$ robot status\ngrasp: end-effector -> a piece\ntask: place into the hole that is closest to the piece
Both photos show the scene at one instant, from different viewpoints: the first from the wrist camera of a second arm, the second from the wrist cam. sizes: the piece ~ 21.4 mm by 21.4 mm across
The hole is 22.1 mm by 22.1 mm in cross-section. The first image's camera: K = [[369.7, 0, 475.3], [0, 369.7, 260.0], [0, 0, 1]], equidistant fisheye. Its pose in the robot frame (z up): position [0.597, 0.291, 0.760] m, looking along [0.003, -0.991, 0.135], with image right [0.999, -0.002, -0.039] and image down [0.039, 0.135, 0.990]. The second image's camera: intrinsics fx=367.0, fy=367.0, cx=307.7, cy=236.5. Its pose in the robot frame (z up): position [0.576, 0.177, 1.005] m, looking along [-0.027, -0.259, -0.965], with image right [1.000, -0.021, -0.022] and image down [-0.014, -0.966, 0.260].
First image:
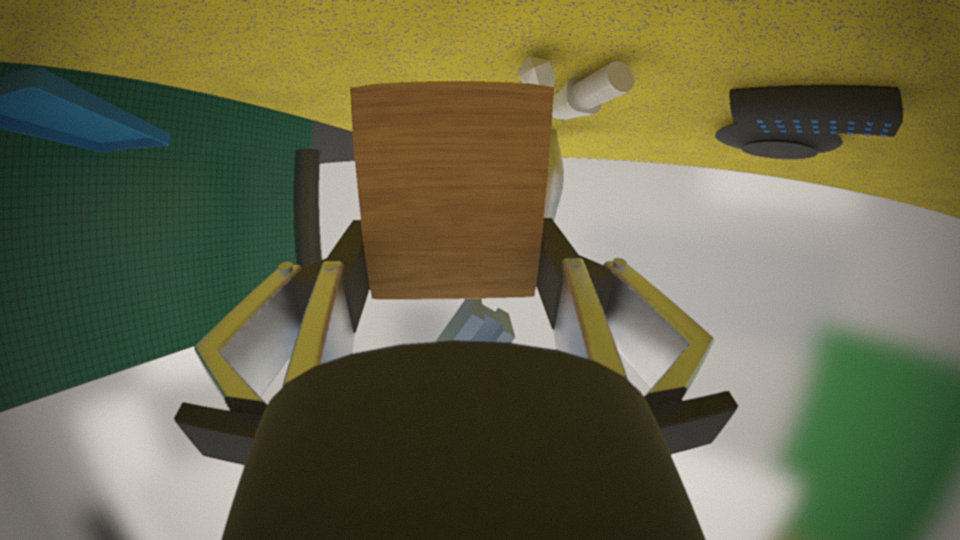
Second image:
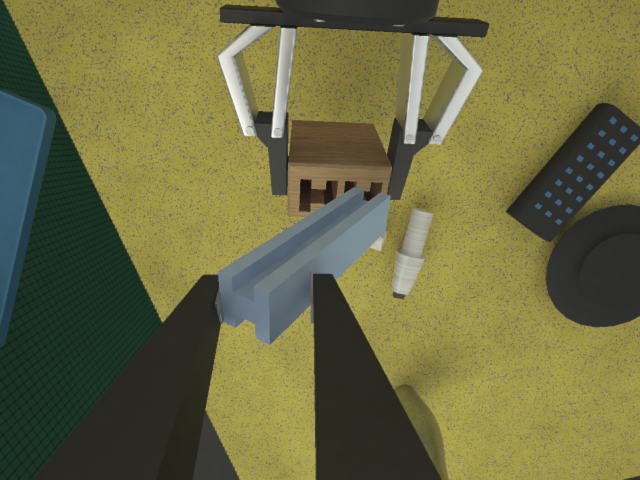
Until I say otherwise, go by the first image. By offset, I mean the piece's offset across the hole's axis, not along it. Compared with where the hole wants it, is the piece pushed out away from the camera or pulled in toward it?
Pulled in

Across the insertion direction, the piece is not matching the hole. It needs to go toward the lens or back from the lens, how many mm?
Back from the lens, 3.5 mm.

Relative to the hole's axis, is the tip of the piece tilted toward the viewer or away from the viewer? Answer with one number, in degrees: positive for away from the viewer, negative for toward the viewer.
13

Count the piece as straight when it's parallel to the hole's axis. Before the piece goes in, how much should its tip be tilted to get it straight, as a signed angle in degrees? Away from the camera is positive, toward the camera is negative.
-13°

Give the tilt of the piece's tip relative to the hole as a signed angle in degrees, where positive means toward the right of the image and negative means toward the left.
+31°

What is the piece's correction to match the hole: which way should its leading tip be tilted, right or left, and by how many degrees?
Left, 31 degrees

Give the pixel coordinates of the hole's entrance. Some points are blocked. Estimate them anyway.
x=488, y=272

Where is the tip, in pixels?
x=492, y=313

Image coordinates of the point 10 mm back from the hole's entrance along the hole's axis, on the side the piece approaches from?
x=487, y=292

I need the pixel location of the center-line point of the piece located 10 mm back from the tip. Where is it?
x=479, y=330

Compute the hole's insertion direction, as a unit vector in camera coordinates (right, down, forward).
[0.02, -0.88, -0.48]

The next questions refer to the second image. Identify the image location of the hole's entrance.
x=361, y=198

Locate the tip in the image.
x=369, y=209

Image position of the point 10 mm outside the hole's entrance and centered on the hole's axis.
x=363, y=207

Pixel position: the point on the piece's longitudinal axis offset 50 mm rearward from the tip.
x=325, y=244

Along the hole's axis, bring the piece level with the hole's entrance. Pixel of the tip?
x=365, y=192

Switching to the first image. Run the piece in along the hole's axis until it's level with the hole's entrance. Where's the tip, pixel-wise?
x=494, y=276
